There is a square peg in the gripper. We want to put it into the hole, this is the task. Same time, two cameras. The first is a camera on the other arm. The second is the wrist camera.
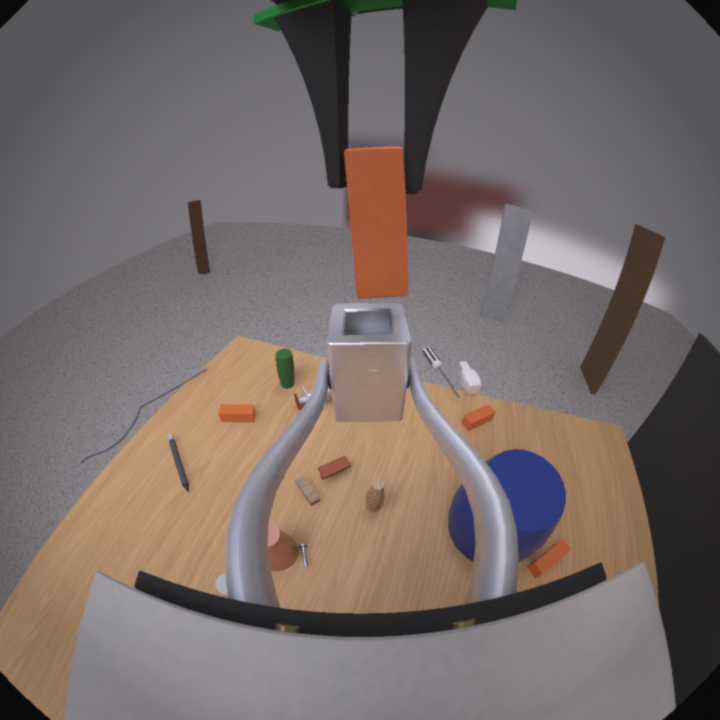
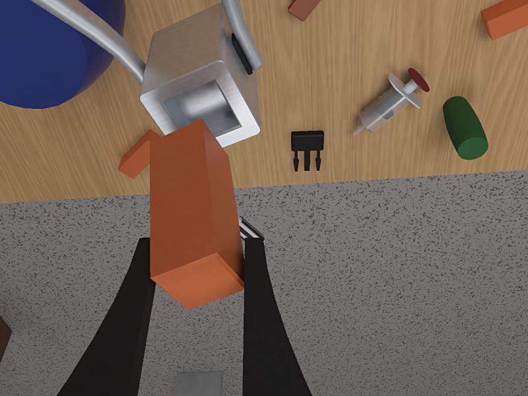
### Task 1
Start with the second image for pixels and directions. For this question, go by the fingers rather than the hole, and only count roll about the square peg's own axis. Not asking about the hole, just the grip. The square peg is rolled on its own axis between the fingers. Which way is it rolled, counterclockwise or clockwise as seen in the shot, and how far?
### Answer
Counterclockwise, 25°
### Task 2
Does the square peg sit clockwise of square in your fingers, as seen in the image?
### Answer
No
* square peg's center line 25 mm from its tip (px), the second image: [194, 205]
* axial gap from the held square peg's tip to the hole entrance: 12.4 mm
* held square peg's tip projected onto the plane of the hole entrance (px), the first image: [380, 317]
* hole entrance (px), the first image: [368, 320]
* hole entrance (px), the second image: [201, 115]
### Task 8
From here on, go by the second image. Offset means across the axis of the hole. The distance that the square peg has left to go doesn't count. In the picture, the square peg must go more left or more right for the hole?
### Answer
More right
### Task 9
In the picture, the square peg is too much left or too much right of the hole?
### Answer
Too much left
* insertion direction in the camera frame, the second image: [-0.05, -0.68, 0.73]
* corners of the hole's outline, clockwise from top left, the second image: [162, 103], [214, 81], [239, 126], [190, 145]
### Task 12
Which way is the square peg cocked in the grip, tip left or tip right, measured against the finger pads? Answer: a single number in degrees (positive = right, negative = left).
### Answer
-8
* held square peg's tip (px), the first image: [381, 290]
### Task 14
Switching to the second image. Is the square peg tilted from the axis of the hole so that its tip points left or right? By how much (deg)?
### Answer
6 deg left
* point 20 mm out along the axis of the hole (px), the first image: [368, 274]
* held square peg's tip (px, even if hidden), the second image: [190, 147]
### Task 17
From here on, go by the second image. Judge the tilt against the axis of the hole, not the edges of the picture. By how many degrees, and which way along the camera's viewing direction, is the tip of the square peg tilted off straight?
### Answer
4° toward the camera
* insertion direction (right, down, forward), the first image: [0.02, 0.81, 0.59]
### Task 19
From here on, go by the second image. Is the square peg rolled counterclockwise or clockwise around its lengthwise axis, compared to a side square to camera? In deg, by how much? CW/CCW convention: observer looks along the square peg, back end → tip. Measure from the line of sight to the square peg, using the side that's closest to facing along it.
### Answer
26 deg counterclockwise
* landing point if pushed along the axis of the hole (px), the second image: [192, 125]
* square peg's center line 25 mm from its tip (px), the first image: [377, 226]
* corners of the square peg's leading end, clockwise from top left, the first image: [359, 285], [400, 282], [405, 296], [359, 299]
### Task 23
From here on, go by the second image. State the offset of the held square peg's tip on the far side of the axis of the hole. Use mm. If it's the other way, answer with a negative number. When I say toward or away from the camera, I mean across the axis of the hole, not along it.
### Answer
+4.7
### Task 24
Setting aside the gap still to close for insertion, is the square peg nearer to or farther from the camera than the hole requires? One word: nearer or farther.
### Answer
farther
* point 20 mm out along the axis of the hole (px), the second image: [199, 151]
